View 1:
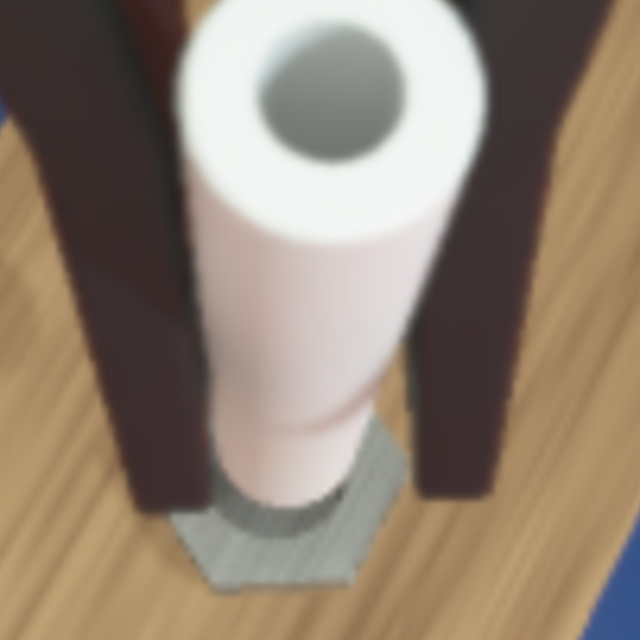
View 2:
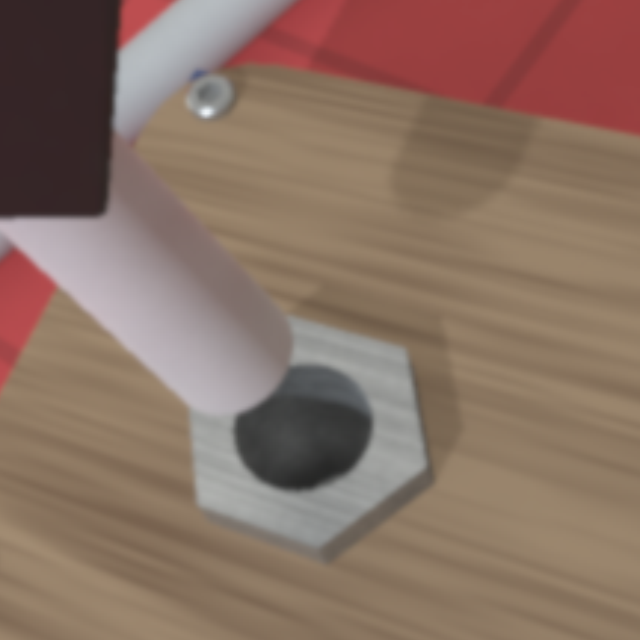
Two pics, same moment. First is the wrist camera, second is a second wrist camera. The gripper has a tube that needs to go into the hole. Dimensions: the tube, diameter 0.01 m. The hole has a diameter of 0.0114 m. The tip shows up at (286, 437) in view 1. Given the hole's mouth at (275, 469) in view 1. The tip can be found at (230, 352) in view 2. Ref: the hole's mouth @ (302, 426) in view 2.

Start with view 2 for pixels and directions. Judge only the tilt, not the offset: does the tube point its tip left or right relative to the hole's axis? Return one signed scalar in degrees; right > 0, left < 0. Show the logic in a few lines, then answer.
Tip at (230, 352)
20 mm back along its center line: (105, 227)
If it were straight, that would be at (151, 205)
The difference has a component of 50.6 px left
At about 14.8 px/mm, that's 50.6 / 14.8 = 3.4 mm
Its back end leans asin(3.4 / 20) = 10° that way, so its tip points right
So: 10
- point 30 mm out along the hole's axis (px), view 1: (261, 338)
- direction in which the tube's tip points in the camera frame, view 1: [-0.02, 0.20, 0.98]
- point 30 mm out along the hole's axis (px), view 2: (198, 224)
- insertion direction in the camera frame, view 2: [0.38, 0.62, 0.69]
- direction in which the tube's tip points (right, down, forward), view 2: [0.53, 0.54, 0.66]
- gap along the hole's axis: 14.7 mm
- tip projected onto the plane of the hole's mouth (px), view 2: (279, 443)
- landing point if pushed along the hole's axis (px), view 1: (291, 493)
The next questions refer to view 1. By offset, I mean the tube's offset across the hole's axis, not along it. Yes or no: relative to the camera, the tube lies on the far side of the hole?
No
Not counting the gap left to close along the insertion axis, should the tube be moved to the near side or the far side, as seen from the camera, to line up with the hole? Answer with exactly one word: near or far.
far
